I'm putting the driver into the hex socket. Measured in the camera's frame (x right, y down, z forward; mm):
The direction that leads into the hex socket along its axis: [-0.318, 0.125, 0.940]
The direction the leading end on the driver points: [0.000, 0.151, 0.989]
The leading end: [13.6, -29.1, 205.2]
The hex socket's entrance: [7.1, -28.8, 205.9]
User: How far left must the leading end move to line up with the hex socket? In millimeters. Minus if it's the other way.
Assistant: 6.0
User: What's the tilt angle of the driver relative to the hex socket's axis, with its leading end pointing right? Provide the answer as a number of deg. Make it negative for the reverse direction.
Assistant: 18.5
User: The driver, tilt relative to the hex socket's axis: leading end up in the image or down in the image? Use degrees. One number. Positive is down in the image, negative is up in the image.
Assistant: 1.1
